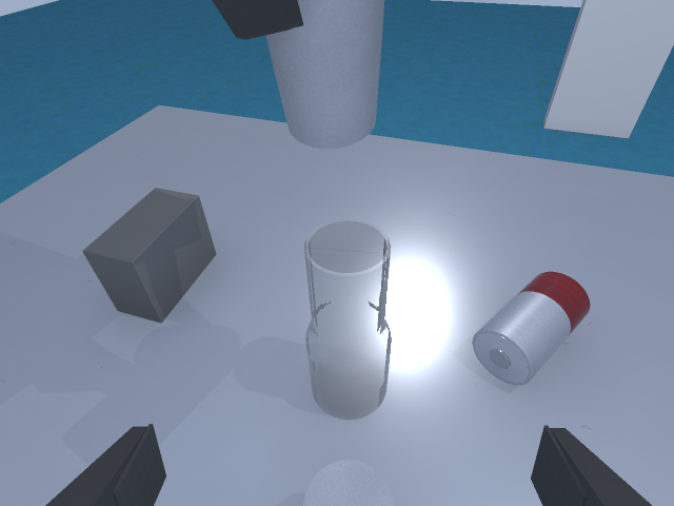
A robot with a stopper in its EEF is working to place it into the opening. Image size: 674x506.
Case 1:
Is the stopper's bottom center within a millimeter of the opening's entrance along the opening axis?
no
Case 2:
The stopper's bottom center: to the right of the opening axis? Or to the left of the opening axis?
left
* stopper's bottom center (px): (331, 119)
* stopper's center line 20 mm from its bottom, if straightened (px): (329, 48)
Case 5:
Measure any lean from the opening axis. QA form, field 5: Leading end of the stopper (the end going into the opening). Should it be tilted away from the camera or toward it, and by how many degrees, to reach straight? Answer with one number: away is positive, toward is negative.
-11°
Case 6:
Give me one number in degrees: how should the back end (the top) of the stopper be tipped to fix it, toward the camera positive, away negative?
-11°
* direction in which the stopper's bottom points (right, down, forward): [0.06, 0.59, 0.80]
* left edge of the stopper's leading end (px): (287, 122)
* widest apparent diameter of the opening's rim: 79 px
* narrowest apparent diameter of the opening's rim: 52 px
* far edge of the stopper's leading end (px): (331, 94)
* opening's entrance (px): (347, 245)
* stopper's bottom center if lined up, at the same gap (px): (346, 124)
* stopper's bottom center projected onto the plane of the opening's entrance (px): (335, 239)
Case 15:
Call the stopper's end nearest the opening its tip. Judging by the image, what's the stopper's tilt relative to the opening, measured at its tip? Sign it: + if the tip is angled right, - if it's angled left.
2°
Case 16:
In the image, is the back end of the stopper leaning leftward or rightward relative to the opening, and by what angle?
Leftward, 2°
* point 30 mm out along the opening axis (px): (346, 175)
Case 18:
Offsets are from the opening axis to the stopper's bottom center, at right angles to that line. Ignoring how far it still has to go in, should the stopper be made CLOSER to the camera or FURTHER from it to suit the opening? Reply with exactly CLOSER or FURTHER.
CLOSER
